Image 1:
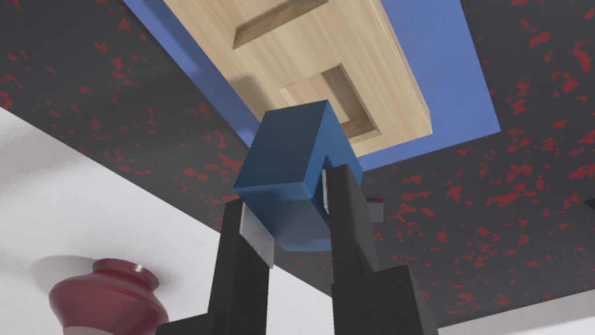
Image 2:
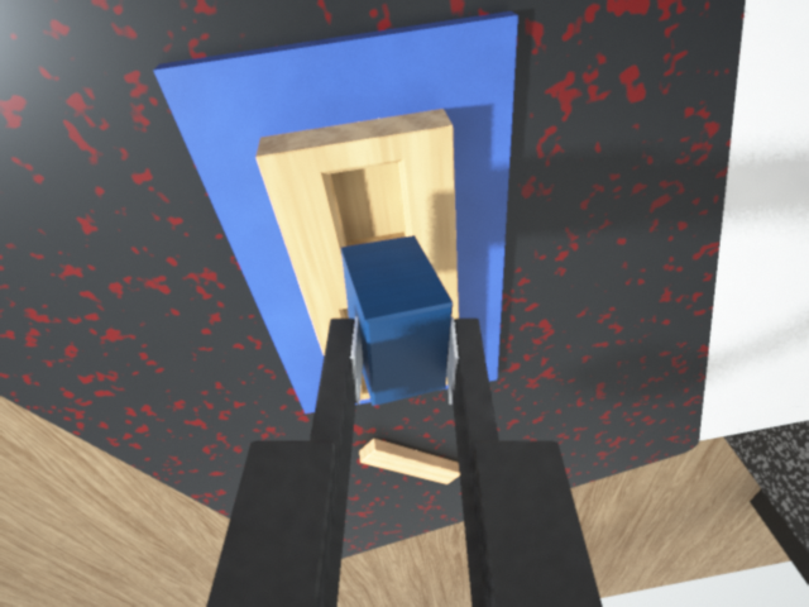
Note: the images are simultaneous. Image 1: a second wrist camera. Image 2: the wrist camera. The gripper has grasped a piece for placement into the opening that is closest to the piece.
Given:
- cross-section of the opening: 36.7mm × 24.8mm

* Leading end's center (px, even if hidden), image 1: (316, 140)
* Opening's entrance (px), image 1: (331, 112)
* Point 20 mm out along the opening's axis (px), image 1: (328, 144)
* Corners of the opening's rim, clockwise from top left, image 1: (284, 90), (338, 67), (376, 132), (325, 149)
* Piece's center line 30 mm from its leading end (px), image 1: (296, 207)
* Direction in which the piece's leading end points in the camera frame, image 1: [0.24, -0.76, 0.60]
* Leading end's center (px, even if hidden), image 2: (379, 284)
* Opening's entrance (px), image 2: (371, 216)
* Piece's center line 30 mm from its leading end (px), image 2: (404, 344)
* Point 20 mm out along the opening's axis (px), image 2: (376, 247)
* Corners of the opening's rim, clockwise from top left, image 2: (327, 176), (398, 165), (408, 250), (347, 260)
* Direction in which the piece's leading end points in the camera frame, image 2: [-0.28, -0.63, 0.73]
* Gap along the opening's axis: 27.8 mm
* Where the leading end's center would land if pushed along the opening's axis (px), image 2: (373, 238)
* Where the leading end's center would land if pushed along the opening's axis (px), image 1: (322, 94)

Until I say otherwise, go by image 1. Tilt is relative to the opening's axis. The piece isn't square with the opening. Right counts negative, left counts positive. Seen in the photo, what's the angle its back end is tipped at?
7°

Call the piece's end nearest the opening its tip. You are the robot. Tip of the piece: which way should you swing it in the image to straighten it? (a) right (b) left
b

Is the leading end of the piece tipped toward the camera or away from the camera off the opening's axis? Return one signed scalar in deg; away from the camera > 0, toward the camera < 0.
-5

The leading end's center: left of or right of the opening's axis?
Left

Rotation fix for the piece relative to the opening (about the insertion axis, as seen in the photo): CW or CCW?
CCW

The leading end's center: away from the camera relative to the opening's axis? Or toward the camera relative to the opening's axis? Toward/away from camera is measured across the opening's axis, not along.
Toward

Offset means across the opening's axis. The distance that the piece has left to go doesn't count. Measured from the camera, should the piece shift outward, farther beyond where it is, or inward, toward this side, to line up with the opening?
Outward
